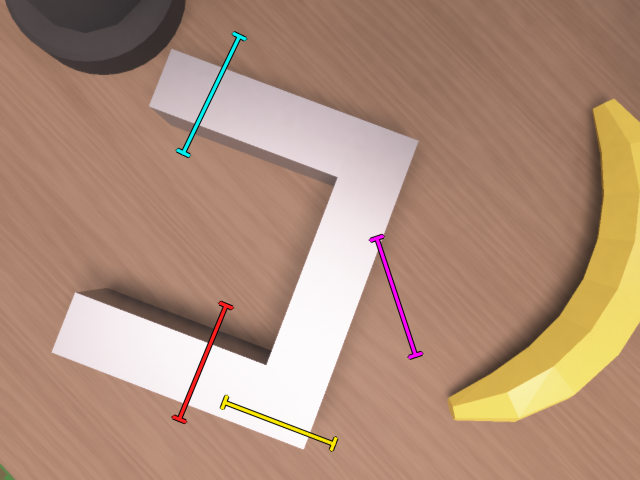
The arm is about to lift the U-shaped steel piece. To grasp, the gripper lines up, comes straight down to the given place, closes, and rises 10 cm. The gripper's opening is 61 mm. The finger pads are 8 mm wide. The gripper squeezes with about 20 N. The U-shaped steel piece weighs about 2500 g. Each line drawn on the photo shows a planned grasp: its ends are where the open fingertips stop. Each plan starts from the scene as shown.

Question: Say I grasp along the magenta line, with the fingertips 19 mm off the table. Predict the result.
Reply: A finger hits the U-shaped steel piece on the way in.

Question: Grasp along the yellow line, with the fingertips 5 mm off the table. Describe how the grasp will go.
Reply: A finger hits the U-shaped steel piece on the way in.

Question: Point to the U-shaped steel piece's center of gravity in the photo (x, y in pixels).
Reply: (266, 255)
